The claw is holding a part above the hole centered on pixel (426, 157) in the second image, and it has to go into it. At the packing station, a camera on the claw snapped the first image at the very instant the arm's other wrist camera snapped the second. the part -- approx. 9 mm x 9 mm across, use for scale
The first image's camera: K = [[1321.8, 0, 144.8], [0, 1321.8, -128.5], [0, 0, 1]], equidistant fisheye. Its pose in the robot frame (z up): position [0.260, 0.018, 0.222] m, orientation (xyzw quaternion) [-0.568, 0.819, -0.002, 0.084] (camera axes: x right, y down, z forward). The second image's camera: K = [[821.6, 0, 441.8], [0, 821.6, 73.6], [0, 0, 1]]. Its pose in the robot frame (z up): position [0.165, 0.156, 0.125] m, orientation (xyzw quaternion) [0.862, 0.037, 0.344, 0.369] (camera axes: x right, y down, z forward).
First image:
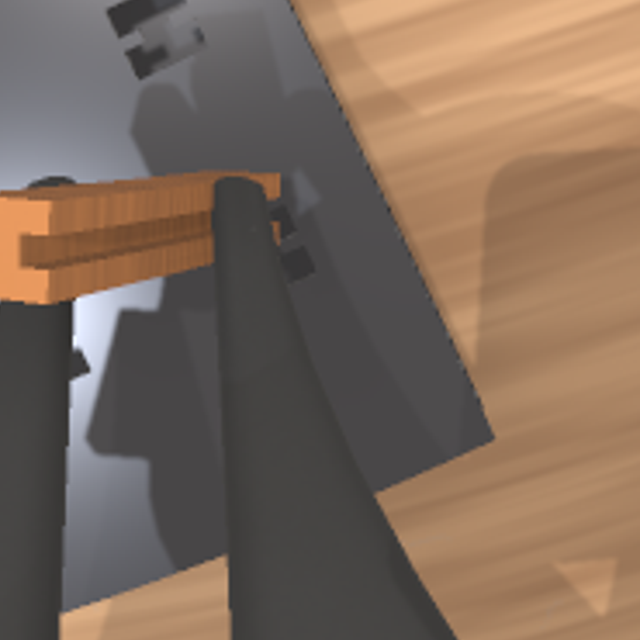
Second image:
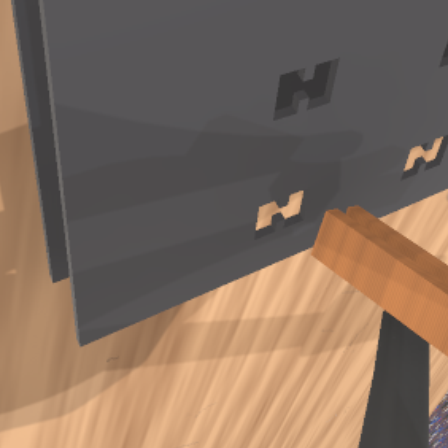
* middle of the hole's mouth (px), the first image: x=156, y=28
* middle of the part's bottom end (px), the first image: x=245, y=207
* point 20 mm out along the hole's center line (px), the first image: x=134, y=32
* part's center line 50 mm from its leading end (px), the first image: x=35, y=243
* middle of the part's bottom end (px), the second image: x=334, y=229
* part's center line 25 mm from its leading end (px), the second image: x=437, y=301
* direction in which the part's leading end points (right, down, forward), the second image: [-0.76, -0.39, 0.52]
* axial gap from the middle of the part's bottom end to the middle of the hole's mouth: 6.5 mm
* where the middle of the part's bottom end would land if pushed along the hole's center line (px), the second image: x=317, y=203
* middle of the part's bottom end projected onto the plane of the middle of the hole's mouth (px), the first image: x=248, y=200
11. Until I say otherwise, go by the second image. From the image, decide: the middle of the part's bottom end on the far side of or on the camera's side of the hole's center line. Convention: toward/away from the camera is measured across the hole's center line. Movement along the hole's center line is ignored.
camera's side
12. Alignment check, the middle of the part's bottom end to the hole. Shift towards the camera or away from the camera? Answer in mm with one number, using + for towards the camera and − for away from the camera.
-11.8
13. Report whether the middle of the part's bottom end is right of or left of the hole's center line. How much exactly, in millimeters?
left, 22.4 mm
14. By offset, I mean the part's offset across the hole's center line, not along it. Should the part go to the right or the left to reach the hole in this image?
The right
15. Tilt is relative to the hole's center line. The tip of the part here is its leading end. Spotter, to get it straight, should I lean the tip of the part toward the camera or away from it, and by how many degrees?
Toward the camera, 7.2°
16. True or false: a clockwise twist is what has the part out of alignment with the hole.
True
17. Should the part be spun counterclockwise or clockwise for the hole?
Counterclockwise
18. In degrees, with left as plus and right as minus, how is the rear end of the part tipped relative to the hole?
-18.0°
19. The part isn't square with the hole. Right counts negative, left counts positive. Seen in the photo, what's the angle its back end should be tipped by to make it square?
18.0°
